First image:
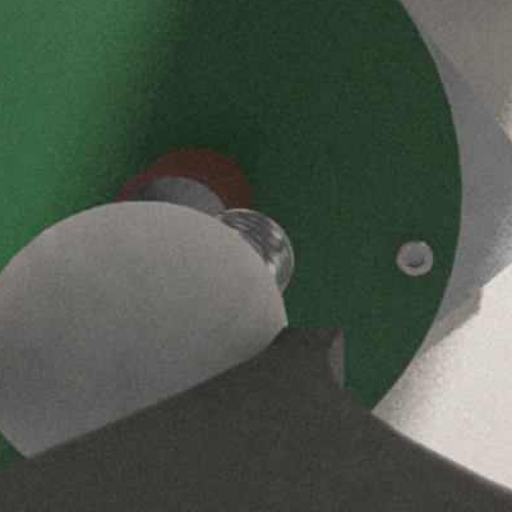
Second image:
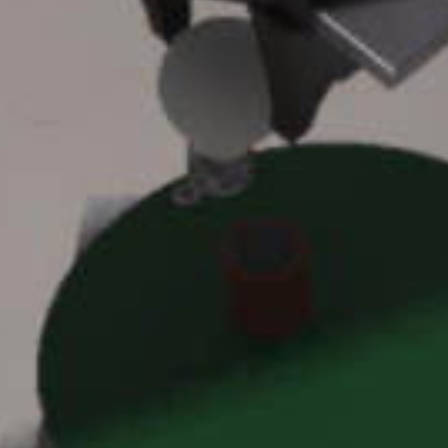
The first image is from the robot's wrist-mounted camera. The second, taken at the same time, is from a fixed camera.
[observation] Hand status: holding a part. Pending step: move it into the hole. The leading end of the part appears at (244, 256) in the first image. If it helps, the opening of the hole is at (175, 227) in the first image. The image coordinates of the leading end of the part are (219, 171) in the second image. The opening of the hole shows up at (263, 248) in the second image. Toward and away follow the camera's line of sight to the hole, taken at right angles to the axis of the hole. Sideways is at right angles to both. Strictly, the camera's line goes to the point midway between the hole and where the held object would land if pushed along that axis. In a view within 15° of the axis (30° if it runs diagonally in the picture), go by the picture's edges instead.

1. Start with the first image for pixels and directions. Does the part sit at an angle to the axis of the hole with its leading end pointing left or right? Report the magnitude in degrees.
Right, 10 deg

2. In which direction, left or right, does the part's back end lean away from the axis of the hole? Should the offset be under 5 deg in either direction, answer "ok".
Left

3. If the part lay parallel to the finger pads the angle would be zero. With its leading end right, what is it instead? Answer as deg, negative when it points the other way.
0

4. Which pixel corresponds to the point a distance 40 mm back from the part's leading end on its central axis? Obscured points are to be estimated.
(93, 380)

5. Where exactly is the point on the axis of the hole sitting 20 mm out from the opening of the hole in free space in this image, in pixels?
(144, 266)

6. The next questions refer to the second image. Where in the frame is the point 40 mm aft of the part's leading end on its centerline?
(228, 55)

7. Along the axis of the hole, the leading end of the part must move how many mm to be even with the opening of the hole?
15.6 mm

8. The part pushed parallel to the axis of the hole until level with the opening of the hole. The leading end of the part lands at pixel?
(226, 221)

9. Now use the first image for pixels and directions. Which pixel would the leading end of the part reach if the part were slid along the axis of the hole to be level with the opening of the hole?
(256, 228)
